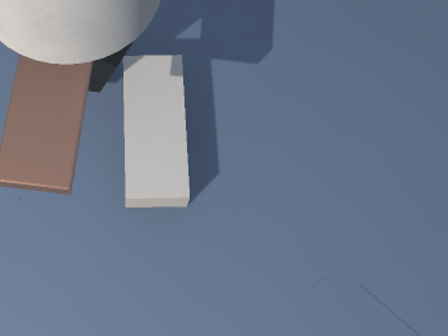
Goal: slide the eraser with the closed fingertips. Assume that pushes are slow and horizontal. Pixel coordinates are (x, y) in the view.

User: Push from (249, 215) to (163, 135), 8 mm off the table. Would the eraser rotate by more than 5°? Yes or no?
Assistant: Yes
